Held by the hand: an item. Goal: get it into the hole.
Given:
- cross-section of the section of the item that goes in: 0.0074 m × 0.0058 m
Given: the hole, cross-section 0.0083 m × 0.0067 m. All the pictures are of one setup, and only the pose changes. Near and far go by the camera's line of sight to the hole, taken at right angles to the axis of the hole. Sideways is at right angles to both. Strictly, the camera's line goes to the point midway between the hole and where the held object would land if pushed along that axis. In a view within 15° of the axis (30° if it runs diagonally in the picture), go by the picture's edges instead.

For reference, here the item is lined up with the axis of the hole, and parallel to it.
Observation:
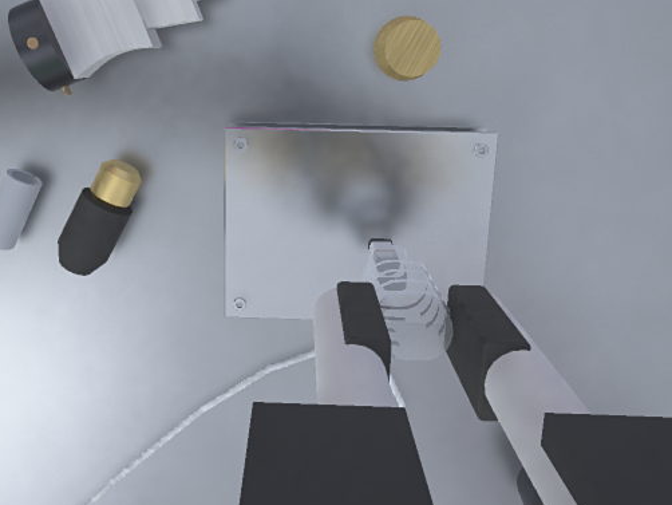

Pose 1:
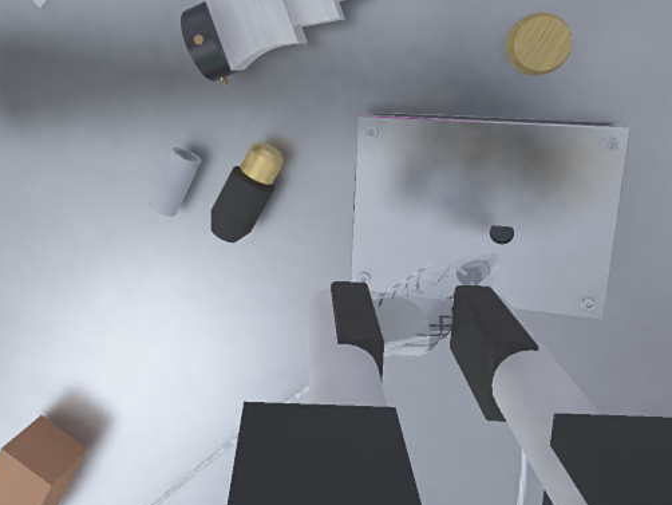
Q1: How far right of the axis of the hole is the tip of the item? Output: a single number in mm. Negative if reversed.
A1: -5

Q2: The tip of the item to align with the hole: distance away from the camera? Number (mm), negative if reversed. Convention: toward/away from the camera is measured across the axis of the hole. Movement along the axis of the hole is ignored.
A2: -2

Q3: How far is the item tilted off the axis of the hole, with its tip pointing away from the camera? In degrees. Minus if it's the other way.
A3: 4

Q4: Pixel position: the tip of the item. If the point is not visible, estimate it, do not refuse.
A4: (487, 260)

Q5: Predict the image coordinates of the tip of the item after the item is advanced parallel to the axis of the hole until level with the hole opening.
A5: (486, 239)

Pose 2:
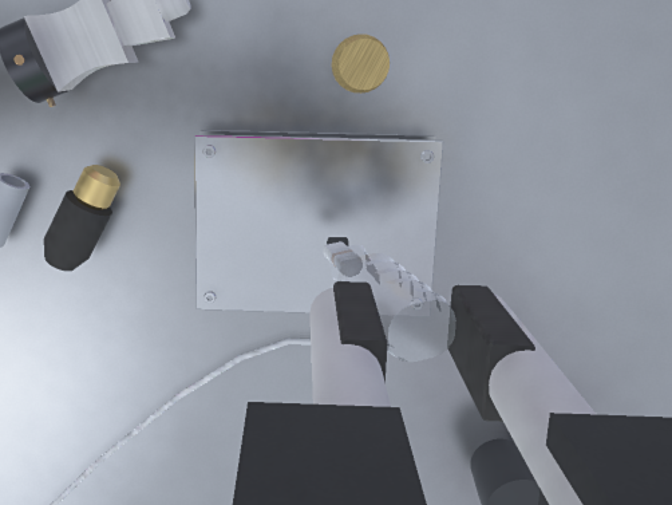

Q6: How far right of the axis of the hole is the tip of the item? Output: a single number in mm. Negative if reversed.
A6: -2

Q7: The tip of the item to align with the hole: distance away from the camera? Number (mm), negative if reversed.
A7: 5

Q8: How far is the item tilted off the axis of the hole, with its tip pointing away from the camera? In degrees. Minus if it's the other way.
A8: -3

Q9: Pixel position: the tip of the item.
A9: (333, 249)

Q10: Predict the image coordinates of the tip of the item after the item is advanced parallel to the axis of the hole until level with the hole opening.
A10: (330, 230)

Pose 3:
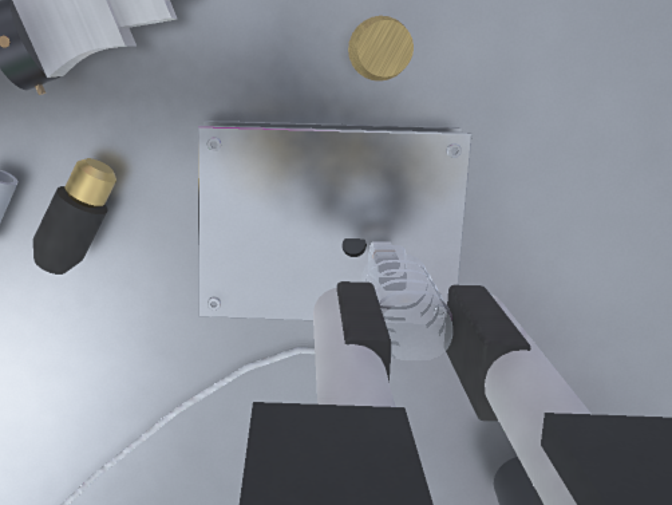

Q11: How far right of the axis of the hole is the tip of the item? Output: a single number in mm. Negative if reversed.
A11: 8

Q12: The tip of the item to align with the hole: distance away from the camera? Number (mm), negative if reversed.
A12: -3

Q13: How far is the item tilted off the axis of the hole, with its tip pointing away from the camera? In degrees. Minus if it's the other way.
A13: 0

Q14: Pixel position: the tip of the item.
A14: (381, 247)

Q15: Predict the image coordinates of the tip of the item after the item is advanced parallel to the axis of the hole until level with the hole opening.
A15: (380, 246)

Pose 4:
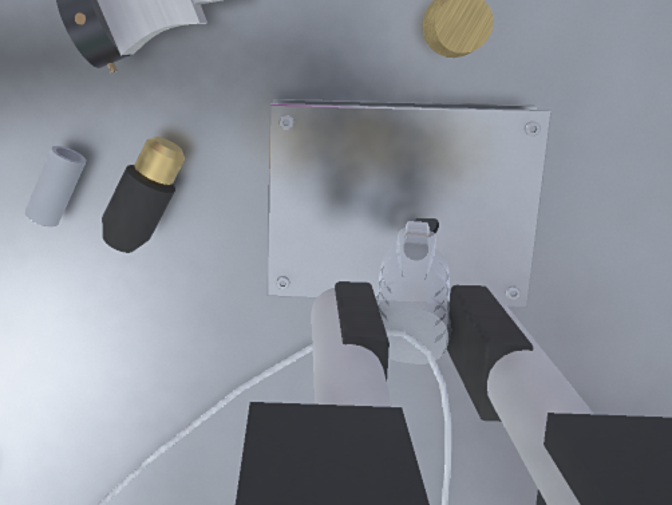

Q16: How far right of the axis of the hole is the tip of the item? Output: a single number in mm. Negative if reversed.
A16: -3

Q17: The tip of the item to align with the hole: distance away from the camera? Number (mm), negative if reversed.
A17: 2

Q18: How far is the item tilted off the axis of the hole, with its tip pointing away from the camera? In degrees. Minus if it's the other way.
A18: -1

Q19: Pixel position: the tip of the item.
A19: (417, 227)

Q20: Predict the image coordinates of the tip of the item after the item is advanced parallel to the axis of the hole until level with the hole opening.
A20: (416, 224)

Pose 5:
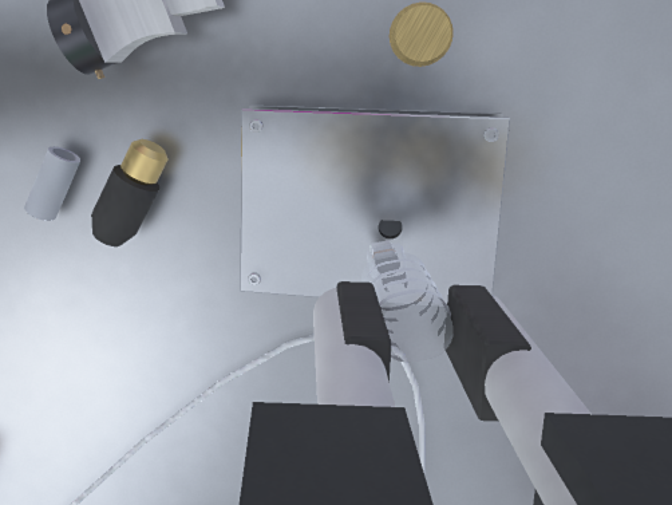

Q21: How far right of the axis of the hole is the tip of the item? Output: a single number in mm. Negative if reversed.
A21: -3

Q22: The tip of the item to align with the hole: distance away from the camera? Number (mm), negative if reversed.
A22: -5

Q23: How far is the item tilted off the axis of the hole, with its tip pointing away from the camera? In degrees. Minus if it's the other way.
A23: 0

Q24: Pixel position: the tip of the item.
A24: (381, 247)

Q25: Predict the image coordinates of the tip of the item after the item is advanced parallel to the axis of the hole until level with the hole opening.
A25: (381, 240)
